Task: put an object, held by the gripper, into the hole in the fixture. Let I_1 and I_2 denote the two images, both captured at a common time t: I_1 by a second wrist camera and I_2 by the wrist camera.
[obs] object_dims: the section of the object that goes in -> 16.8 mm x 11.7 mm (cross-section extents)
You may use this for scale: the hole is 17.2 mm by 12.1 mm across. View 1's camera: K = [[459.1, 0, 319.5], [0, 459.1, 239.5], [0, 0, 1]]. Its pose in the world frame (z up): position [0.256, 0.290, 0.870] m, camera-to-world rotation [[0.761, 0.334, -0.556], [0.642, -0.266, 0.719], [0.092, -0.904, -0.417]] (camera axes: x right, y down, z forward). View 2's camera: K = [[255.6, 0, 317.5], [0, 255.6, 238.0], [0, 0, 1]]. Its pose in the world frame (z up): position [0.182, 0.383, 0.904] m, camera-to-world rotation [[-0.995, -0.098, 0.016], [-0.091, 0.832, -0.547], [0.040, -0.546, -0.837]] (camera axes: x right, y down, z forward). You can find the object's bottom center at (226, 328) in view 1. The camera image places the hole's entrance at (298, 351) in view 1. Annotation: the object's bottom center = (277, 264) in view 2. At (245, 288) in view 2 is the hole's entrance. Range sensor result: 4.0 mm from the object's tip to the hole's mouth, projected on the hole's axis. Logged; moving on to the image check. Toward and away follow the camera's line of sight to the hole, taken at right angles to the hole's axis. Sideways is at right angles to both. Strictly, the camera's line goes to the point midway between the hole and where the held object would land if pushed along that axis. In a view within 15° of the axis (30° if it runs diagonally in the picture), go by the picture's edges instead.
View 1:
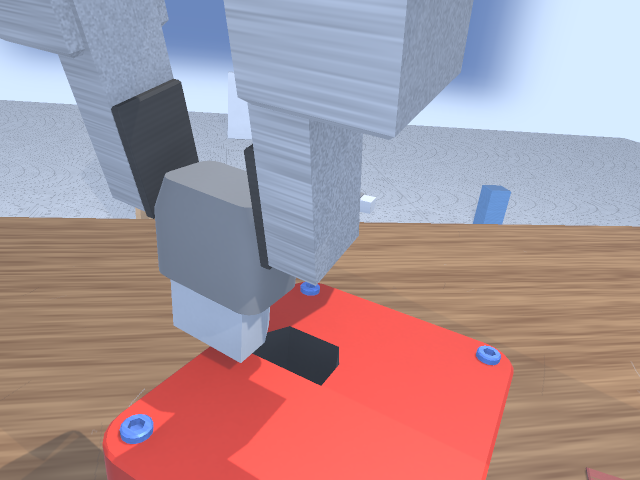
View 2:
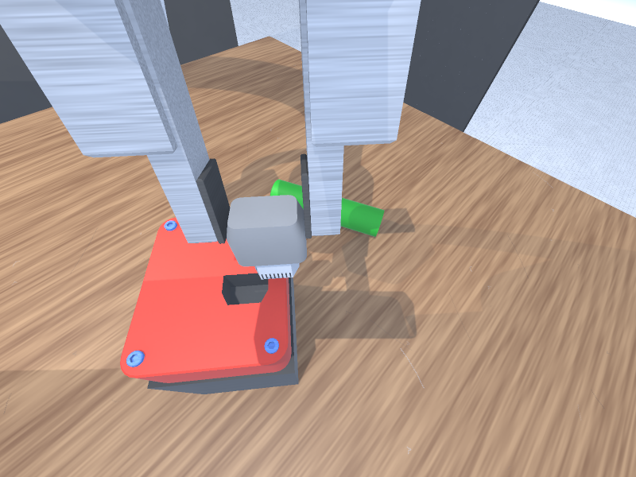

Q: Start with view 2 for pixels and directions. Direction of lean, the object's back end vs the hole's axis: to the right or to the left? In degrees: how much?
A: 1° left

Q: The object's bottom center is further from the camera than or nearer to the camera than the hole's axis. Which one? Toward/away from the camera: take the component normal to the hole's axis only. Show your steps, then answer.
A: View 2: bottom at (277, 264), hole at (245, 288)
View 1: bottom at (226, 328), hole at (298, 351)
Let g be the gap along the axis, d the offset away from view 2's camera, and s the offset to the right in view 2
s ≈ 14.2 mm
In view 2 it looks 2.0 mm out along the axis: 0.43 g + 0.89 d - 0.14 s = 2.0
In view 1 it looks 3.1 mm out along the axis: 0.78 g - 0.61 d + 0.11 s = 3.1
Solving: g = 4.0 mm, d = 2.6 mm
Final answer: Further

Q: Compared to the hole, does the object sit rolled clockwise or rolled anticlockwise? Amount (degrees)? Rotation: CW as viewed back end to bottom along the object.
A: 2° clockwise

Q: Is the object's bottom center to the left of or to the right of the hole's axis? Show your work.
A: Bottom at (277, 264), hole at (245, 288)
Gap along the axis ≈ 4.0 mm
Pushed straight in, it lands at (278, 269)
Its miss has a component of 37.6 px to the right
Scale that way ≈ 2.65 px/mm
Offset = 37.6 / 2.65 = 14.2 mm
Final answer: Right

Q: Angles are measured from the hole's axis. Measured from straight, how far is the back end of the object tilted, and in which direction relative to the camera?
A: 4°, away from the camera
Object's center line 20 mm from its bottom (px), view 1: (227, 239)
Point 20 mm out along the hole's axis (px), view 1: (306, 263)
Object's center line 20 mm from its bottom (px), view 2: (269, 233)
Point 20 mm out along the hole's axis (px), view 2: (232, 264)
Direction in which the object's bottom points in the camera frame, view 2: [0.01, 0.59, 0.81]
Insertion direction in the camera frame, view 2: [-0.04, 0.55, 0.84]
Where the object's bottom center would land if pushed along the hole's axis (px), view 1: (226, 345)
